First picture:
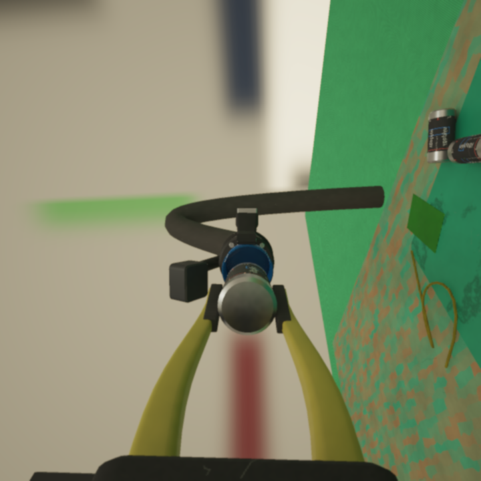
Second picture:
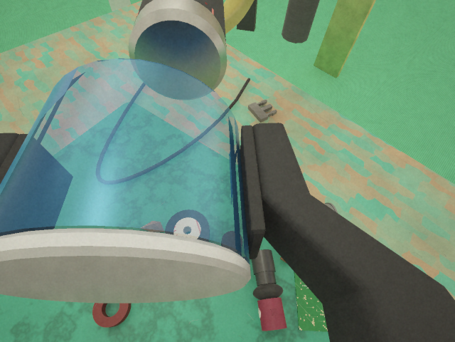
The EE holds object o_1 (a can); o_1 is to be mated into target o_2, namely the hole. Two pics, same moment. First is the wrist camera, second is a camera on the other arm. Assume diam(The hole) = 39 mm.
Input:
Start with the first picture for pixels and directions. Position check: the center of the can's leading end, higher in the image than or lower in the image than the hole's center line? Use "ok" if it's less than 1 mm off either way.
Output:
lower
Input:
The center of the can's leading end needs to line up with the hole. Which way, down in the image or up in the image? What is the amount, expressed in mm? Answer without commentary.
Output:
4.2 mm up
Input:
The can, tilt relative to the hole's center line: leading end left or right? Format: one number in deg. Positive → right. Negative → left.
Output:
0
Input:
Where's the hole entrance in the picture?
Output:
[247, 270]
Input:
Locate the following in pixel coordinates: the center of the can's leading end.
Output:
[247, 283]
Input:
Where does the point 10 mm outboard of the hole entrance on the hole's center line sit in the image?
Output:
[247, 272]
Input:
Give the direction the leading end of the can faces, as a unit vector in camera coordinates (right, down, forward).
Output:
[0.02, -0.05, 1.00]
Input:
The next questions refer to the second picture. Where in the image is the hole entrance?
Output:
[152, 139]
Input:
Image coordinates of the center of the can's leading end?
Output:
[178, 65]
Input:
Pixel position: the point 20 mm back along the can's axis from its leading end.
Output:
[182, 31]
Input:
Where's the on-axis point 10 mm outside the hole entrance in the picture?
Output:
[157, 110]
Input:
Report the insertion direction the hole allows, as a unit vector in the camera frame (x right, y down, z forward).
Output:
[0.04, 0.84, -0.55]
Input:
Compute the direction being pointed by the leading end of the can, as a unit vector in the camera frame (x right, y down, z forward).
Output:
[0.04, 0.83, -0.55]
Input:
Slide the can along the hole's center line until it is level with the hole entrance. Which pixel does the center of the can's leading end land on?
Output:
[170, 139]
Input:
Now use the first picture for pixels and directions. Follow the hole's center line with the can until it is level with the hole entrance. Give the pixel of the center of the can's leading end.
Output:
[247, 276]
